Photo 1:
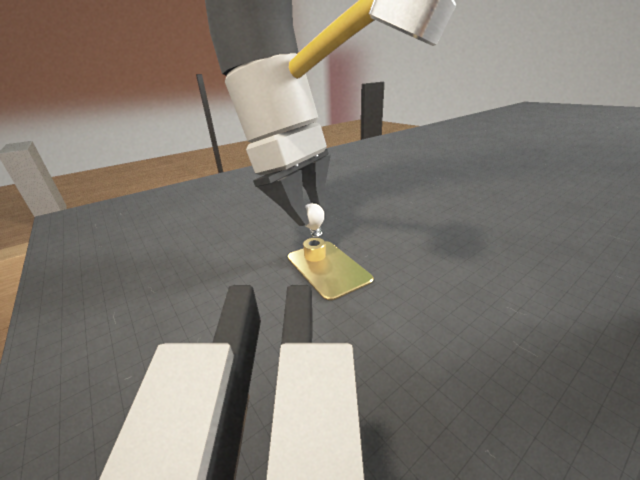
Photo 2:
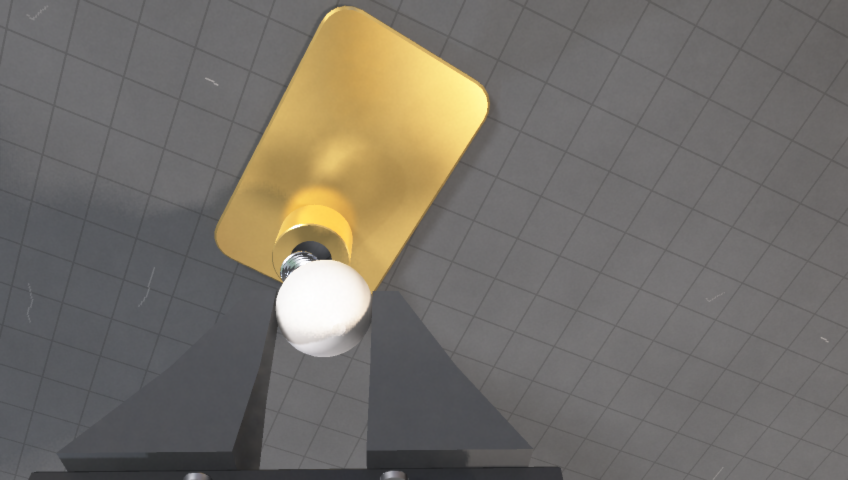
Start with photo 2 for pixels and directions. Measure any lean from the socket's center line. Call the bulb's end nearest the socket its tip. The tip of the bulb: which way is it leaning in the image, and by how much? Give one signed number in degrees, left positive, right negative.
18.6°

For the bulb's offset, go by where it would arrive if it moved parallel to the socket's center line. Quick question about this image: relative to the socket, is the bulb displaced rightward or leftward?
It's displaced leftward.

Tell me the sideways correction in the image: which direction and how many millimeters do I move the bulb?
Right, 2.4 mm

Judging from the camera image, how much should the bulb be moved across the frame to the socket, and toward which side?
2.4 mm toward the right

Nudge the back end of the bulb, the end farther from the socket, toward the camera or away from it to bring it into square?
Away from it

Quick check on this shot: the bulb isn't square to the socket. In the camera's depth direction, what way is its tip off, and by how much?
Away from the camera, 9.3°

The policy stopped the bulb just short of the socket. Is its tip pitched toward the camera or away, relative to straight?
Its tip is pitched away from the camera.

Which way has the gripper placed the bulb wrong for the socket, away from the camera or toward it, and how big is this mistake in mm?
Toward the camera, 2.3 mm.
